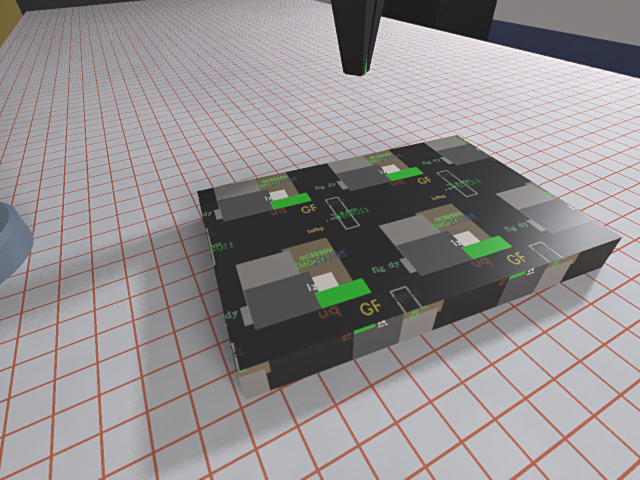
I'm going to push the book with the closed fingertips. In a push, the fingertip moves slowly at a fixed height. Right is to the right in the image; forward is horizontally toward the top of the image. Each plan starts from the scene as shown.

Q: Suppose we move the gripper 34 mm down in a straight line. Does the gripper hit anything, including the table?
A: No

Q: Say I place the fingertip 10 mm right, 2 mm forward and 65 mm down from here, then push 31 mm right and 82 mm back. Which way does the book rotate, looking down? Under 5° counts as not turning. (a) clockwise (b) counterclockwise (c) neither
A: a

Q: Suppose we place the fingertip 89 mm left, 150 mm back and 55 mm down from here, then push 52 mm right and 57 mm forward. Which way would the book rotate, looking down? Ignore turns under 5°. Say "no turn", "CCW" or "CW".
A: CW

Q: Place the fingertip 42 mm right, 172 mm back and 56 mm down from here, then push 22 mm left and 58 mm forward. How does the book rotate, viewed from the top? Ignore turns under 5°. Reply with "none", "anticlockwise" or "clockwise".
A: none

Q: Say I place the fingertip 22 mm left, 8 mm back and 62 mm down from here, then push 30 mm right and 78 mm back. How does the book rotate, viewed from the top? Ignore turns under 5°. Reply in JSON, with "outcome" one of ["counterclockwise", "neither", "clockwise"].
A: {"outcome": "neither"}

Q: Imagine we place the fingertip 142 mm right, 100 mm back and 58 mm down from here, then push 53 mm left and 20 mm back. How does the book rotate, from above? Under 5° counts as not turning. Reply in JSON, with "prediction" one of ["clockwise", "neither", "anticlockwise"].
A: {"prediction": "clockwise"}

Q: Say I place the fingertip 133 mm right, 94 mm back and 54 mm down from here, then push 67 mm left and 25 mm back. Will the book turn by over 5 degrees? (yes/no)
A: yes

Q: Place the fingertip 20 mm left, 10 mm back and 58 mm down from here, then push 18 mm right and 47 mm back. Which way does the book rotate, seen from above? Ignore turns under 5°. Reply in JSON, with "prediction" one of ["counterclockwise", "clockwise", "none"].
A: {"prediction": "none"}

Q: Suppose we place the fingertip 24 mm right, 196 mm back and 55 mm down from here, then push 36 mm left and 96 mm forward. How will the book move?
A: It slides, and turns clockwise by about 25° (seen from above).
